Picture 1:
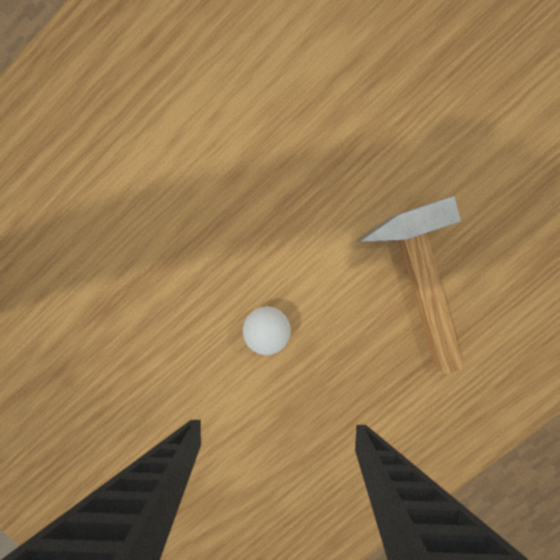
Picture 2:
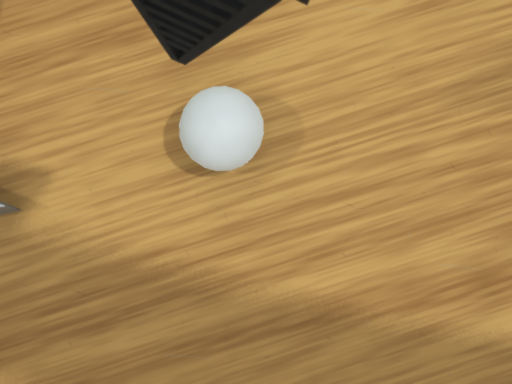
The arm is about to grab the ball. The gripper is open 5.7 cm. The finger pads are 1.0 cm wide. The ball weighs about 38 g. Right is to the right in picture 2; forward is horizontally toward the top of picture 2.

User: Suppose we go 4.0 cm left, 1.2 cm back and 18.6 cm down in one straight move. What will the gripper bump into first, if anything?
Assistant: Nothing
